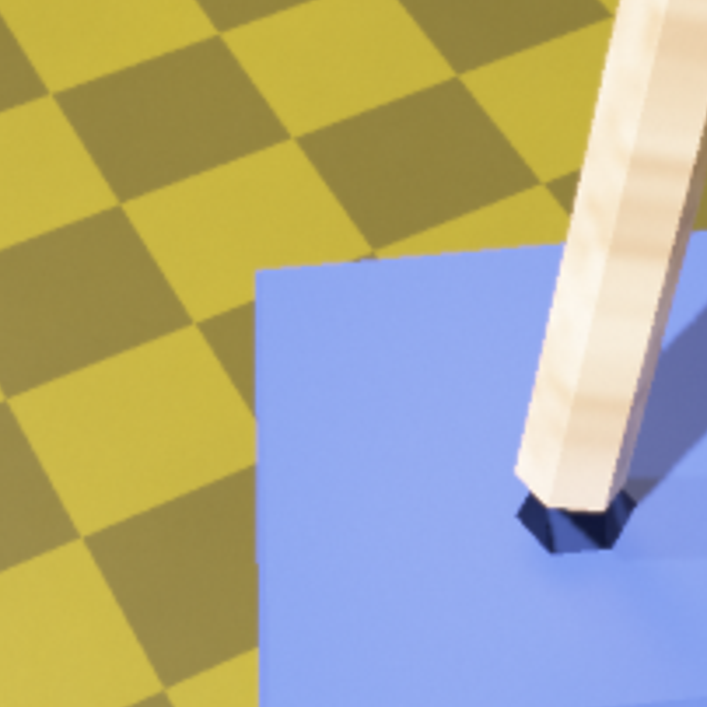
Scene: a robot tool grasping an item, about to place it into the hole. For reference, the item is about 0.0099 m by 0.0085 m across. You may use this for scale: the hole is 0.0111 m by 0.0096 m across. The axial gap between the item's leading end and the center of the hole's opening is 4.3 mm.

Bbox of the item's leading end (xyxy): [517, 448, 621, 512]
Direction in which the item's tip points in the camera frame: [-0.24, 0.72, 0.65]
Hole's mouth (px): (576,509)
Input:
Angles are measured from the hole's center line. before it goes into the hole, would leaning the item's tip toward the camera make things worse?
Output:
yes
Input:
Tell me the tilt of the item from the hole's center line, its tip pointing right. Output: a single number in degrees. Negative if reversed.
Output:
-15
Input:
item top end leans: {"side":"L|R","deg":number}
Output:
{"side":"R","deg":15}
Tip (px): (570,480)
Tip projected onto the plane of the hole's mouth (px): (572,510)
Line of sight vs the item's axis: 53°
